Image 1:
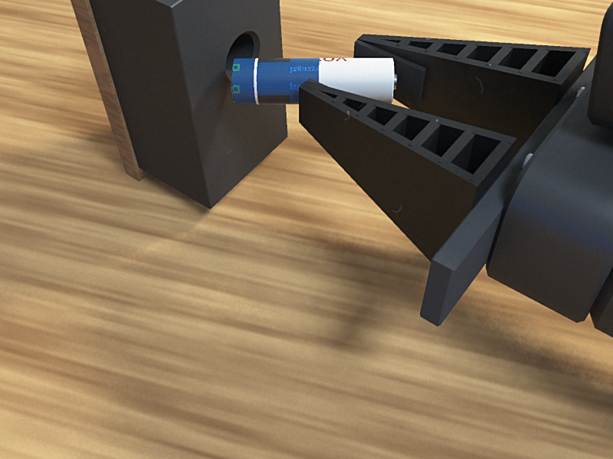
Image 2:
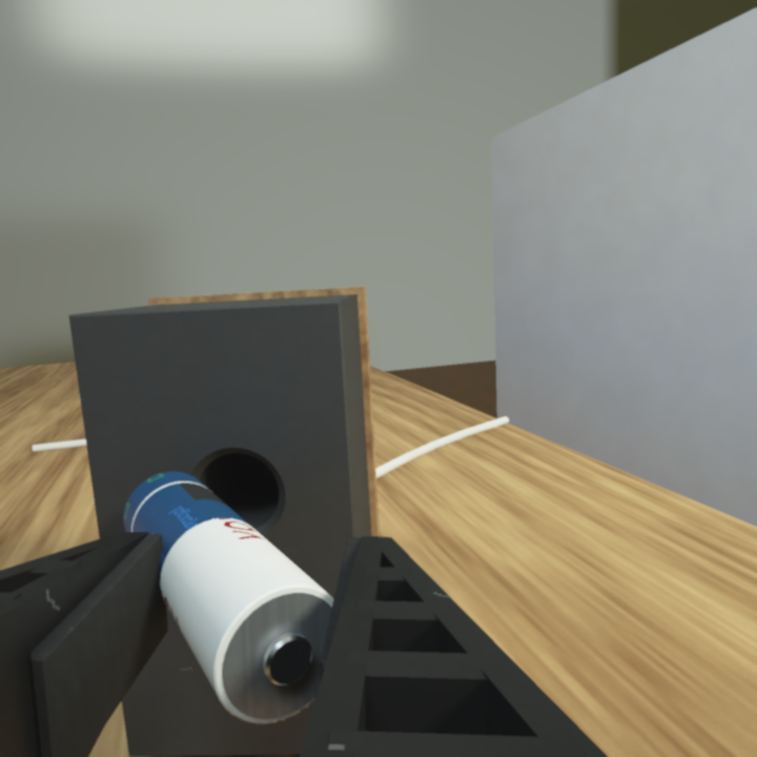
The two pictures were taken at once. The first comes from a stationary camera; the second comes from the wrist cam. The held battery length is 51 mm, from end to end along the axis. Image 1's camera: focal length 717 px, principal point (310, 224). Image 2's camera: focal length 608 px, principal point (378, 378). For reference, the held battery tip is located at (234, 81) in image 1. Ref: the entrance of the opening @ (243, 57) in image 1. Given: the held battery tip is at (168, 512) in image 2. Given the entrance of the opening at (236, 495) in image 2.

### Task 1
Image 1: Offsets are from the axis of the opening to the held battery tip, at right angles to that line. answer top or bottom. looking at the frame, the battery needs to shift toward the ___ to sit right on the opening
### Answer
top
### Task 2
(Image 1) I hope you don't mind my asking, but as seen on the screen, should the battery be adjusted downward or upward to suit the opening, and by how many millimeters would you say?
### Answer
Upward, 8.2 mm
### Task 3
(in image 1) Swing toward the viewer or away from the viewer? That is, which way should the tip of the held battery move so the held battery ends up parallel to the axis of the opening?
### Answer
Away
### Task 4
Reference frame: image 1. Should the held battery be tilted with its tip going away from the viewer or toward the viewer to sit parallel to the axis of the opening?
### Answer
Away
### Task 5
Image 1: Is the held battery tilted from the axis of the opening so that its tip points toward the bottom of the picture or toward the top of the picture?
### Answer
Down
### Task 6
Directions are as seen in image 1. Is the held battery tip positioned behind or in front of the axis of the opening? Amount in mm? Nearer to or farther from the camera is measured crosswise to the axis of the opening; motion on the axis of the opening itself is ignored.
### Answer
6.5 mm in front
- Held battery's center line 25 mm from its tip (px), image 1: (313, 81)
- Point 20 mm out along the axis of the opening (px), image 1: (291, 79)
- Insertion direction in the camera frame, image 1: [-0.81, -0.45, 0.39]
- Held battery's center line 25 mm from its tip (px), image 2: (211, 565)
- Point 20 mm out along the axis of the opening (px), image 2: (198, 544)
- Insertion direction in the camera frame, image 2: [0.04, -0.17, 0.99]
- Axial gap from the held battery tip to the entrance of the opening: 5.0 mm
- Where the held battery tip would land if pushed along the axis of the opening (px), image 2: (178, 501)
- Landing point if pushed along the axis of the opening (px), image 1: (222, 75)
